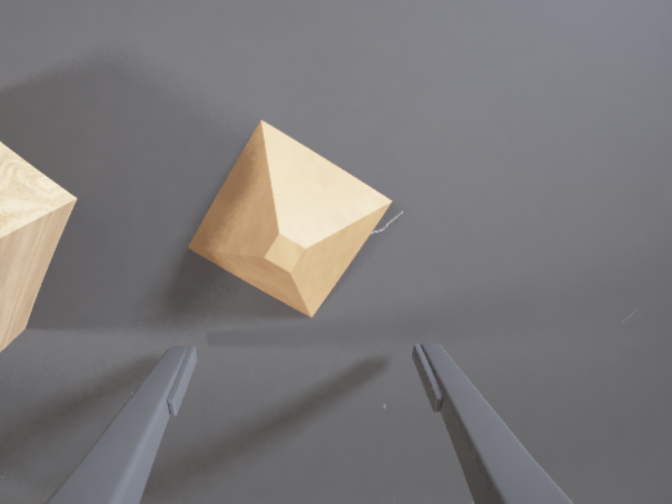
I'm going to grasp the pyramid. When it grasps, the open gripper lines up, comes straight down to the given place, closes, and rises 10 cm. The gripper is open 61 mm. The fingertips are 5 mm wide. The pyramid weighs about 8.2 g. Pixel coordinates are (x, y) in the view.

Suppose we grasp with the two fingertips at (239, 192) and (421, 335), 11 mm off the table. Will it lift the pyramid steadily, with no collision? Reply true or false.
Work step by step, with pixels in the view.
Way in: clear.
The fingers overlap it by 11 mm from their tips.
They meet a corner or a slope.
That's too steep for friction to hold.
Answer: false
